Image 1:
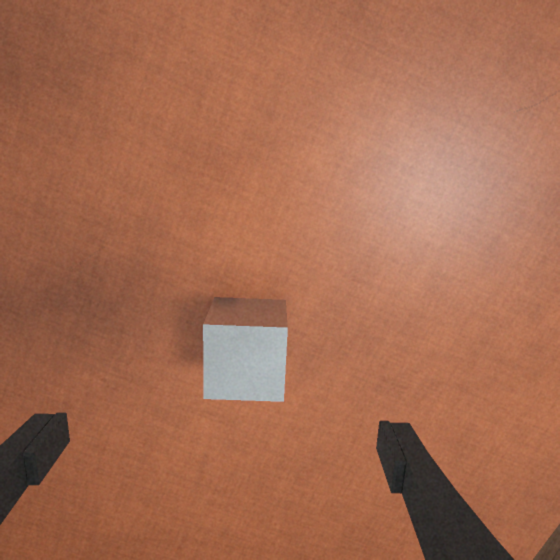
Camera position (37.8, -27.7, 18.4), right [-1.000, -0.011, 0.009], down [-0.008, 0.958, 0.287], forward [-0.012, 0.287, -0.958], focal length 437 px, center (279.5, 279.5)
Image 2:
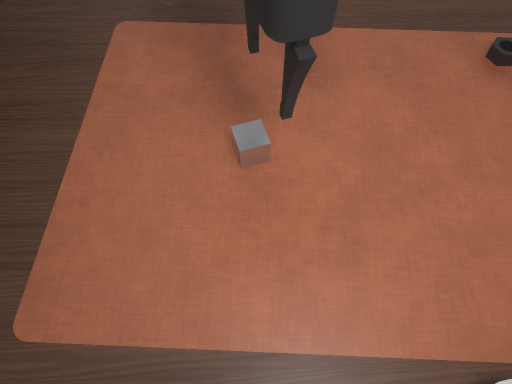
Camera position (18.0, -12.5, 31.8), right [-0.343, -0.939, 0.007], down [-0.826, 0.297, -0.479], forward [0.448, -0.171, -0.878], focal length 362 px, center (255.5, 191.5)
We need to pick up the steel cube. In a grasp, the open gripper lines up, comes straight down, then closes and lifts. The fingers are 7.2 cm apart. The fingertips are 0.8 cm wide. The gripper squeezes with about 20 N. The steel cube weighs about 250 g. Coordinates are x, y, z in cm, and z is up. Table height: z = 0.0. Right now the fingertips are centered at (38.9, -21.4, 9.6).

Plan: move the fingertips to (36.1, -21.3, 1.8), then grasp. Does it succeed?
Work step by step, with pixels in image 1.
Open fingertips: (226, 311) and (402, 316)
Their height above the table: 1.8 cm
Way in: a finger hits the steel cube at (216, 332).
Answer: No.
